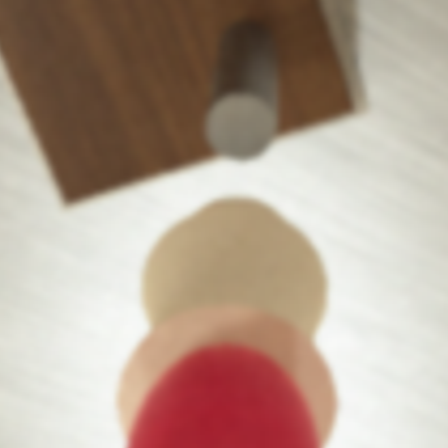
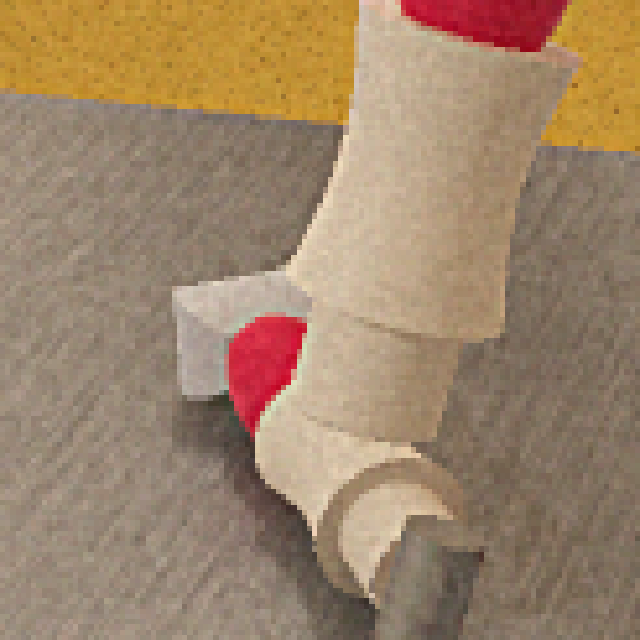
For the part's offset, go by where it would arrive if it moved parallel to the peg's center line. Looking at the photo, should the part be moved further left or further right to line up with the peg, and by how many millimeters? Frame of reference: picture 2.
Further right, 12.1 mm

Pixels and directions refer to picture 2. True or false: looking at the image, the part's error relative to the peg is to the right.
False

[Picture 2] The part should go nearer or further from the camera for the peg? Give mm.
Further, 5.2 mm.

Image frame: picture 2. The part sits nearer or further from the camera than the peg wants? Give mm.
Nearer, 5.2 mm.

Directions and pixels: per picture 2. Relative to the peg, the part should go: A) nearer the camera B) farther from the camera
B
